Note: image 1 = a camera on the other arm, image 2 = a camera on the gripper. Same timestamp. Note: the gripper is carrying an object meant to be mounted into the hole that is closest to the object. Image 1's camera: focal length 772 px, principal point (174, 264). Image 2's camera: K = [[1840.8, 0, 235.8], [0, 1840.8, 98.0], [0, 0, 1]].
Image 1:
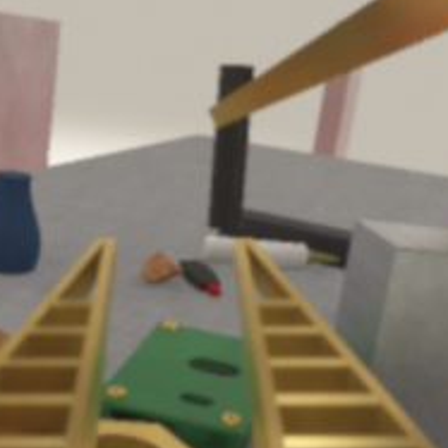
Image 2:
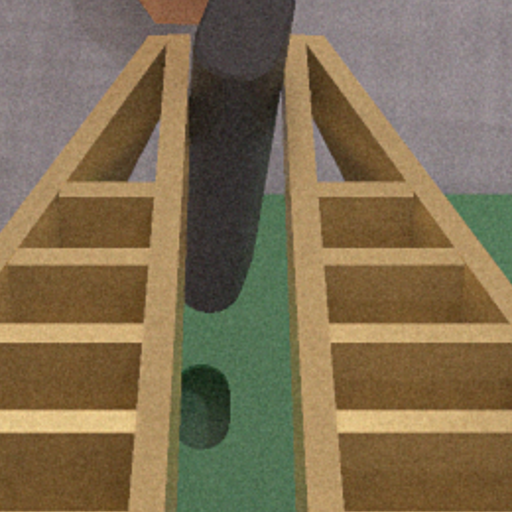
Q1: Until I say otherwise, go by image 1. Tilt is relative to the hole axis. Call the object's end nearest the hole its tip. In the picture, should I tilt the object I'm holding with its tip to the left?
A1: Yes
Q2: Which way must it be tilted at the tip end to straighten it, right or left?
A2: left
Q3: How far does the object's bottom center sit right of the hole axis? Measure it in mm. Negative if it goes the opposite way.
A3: +0.4
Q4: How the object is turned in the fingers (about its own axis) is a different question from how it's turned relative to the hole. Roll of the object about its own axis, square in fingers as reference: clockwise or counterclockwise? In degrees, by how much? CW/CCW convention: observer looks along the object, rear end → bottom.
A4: clockwise, 18 degrees
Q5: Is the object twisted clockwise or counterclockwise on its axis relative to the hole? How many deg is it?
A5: clockwise, 19 degrees
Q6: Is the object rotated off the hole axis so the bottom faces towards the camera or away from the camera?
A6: towards
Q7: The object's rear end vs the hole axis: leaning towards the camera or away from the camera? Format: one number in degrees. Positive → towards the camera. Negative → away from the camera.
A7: -4
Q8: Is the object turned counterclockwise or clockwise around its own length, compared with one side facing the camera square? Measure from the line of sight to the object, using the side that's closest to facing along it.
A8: clockwise
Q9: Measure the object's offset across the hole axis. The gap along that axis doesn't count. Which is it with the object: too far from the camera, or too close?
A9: Too far from the camera, 2.3 mm.
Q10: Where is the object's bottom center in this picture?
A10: (224, 228)
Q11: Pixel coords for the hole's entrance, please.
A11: (196, 399)
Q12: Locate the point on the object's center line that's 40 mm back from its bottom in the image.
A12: (234, 93)
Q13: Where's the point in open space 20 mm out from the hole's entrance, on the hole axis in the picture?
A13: (205, 341)
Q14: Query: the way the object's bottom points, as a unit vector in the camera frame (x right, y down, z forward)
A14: [-0.07, 0.98, 0.20]
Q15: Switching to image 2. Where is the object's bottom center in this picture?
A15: (214, 266)
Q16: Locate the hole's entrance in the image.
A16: (201, 406)
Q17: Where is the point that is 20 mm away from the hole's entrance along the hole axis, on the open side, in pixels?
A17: (198, 364)
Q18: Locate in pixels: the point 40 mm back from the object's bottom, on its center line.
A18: (239, 72)
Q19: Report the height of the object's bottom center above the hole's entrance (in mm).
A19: 56.3 mm
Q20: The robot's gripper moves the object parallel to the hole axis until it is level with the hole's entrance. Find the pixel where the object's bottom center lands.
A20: (219, 406)
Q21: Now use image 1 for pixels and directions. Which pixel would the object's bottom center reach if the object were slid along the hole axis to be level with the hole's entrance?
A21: (198, 396)
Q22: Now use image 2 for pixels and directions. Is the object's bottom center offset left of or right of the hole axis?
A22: right
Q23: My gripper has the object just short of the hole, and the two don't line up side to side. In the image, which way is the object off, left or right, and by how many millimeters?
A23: Right, 2.3 mm
